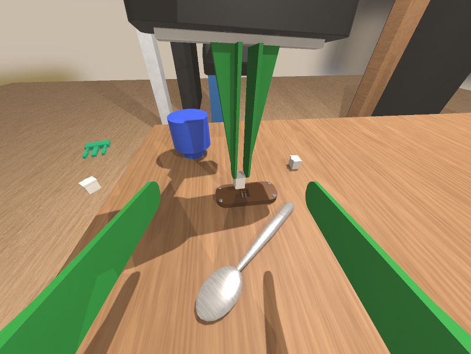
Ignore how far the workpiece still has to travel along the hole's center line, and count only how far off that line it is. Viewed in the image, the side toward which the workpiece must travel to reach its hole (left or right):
Right
